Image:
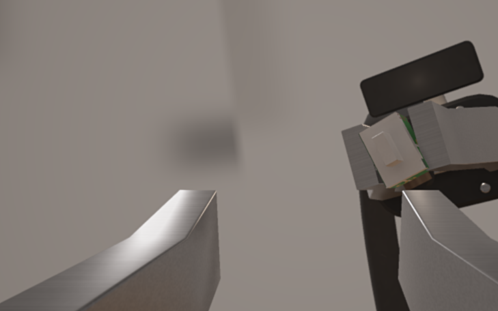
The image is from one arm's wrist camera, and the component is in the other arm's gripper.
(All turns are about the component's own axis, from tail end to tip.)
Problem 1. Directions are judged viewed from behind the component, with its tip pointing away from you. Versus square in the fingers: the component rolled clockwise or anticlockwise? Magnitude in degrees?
12° clockwise
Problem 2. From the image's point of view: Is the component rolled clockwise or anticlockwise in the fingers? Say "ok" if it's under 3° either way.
Anticlockwise
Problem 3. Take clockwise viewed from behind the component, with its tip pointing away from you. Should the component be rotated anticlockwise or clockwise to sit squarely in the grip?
Anticlockwise
